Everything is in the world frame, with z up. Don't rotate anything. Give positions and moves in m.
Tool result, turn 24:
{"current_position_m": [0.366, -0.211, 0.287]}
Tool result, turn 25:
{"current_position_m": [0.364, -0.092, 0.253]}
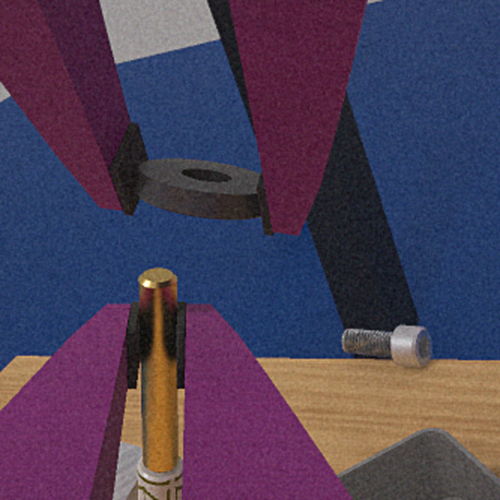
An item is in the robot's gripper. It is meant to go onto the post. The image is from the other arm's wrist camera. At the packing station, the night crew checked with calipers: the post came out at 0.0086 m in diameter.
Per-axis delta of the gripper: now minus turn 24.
[-0.002, 0.119, -0.034]
